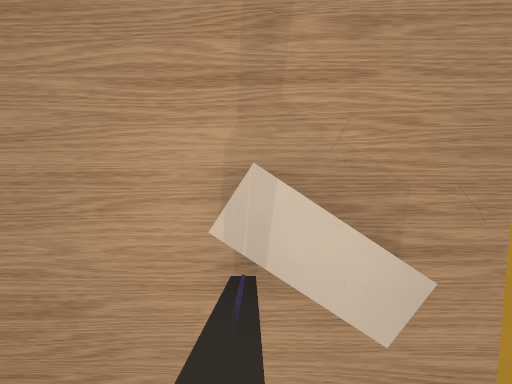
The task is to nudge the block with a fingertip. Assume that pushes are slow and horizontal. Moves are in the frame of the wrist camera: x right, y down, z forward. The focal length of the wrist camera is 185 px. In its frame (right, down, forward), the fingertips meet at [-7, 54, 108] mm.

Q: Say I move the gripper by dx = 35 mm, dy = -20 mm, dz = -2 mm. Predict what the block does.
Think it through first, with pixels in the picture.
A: The push goes from [243, 285] to [304, 251].
In the picture, it goes mostly right.
The center of mass is at [314, 247]. Projected to the push's height, it's at [310, 243].
The push's line passes through the center of mass.
Pushing right, through the center of mass, slides it with almost no turn.
Answer: It slides along with almost no turn.
